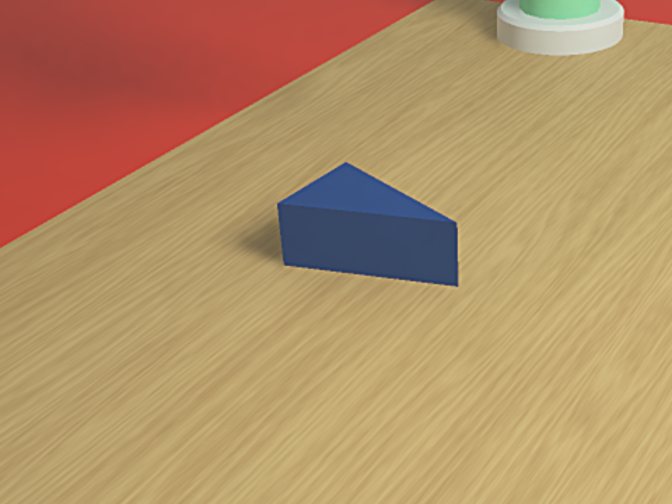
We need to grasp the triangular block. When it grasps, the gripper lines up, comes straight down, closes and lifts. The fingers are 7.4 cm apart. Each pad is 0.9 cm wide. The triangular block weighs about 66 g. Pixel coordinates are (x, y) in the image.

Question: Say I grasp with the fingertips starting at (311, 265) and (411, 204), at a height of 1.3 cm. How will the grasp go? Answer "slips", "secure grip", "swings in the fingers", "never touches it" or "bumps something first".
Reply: secure grip
